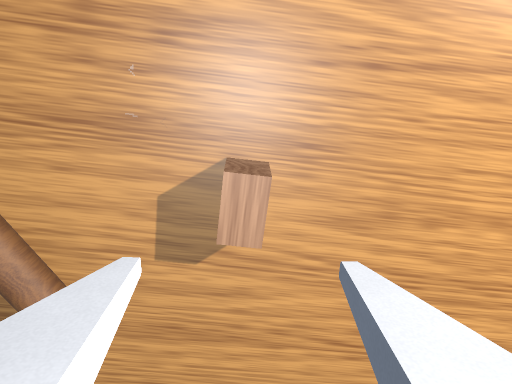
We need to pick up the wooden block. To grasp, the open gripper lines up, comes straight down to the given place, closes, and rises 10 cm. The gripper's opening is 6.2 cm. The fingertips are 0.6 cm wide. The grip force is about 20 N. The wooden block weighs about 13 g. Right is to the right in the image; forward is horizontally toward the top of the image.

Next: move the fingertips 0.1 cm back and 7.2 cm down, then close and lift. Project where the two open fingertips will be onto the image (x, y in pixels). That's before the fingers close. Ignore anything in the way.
[179, 191] and [305, 194]

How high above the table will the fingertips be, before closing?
1.3 cm

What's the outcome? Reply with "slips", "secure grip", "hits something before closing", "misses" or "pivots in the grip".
secure grip

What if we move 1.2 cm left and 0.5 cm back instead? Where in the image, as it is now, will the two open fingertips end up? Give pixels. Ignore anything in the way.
[103, 278] and [301, 281]

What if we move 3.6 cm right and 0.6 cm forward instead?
[257, 246] and [456, 250]

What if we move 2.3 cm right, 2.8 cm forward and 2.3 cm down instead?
[217, 158] and [394, 163]

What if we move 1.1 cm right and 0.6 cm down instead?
[179, 255] and [368, 259]

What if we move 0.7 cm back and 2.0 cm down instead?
[157, 253] and [325, 257]

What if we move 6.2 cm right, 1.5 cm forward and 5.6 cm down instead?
[313, 168] and [451, 172]

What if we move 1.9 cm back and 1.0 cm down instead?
[154, 297] and [328, 300]

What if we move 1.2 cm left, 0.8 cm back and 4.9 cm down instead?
[145, 223] and [285, 226]
